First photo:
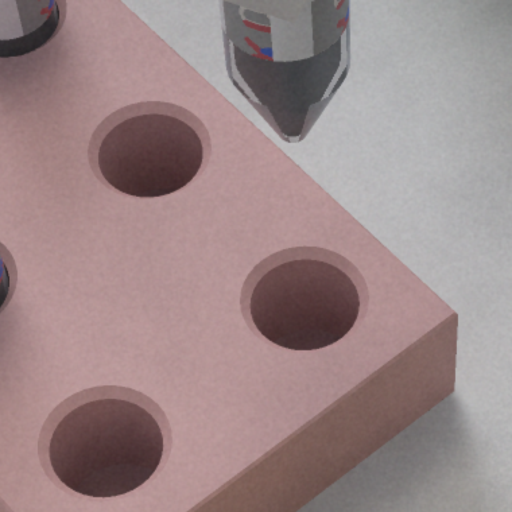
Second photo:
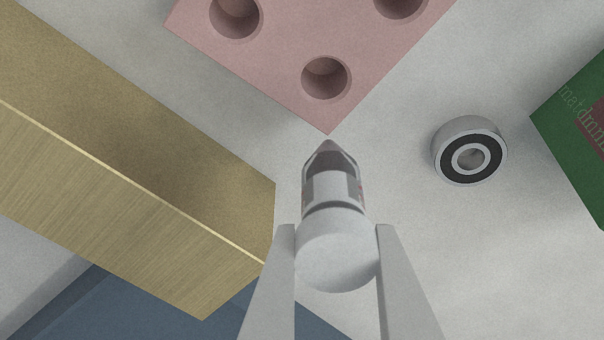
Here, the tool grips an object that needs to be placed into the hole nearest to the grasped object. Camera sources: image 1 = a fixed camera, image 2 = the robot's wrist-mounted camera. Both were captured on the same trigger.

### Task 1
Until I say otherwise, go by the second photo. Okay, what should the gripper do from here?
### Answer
It's lined up and straight, so guide it straight in.
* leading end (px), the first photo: [292, 131]
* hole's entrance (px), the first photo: [304, 299]
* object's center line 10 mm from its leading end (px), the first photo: [289, 77]
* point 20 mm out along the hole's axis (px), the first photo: [298, 212]
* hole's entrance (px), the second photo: [324, 80]
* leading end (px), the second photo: [328, 144]
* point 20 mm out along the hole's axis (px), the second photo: [326, 112]
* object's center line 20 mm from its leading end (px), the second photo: [331, 191]
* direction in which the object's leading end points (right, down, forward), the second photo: [0.00, -0.60, 0.80]
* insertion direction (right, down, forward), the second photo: [0.00, -0.60, 0.80]
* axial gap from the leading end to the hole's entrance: 36.6 mm
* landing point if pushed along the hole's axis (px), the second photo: [324, 80]
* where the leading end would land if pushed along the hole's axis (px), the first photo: [304, 299]
